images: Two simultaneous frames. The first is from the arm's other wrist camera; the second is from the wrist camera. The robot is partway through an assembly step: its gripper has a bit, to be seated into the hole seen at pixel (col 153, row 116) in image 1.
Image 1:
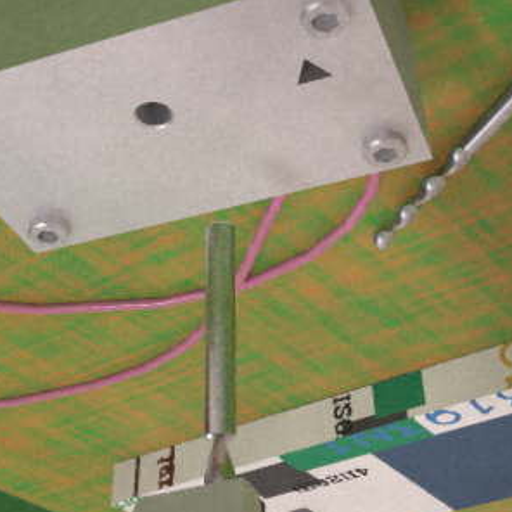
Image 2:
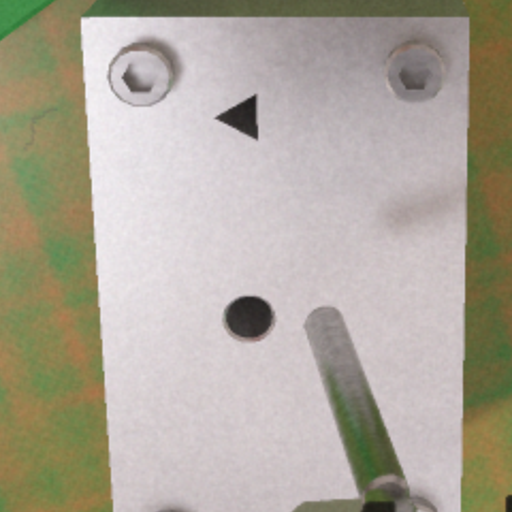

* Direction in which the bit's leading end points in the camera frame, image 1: [-0.01, -0.85, 0.52]

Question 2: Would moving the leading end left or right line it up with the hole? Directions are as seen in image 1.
Left

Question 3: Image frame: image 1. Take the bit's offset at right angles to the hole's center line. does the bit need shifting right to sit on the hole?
no
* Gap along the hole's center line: 14 mm
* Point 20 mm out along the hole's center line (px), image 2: [233, 421]
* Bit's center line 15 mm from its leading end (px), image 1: [220, 342]
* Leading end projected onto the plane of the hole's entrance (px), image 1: [221, 140]
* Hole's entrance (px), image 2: [249, 319]
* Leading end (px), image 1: [220, 225]
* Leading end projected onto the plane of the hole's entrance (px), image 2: [325, 259]

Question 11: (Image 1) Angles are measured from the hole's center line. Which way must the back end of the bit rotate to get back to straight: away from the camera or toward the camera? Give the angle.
Toward the camera, 11°

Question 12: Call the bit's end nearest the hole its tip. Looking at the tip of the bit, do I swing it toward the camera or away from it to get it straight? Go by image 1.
Away
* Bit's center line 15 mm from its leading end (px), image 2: [356, 413]

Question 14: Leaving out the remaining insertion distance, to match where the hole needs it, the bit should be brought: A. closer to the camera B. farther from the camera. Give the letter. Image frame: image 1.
A

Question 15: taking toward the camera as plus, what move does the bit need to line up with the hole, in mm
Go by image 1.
+4 mm
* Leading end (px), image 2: [323, 321]

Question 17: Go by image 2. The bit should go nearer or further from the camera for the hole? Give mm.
Further, 7 mm.

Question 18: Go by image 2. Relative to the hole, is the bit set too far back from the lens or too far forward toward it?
Too far forward toward the lens, 7 mm.

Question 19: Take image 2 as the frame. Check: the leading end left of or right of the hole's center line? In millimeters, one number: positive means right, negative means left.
7

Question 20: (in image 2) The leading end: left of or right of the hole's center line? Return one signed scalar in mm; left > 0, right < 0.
-7
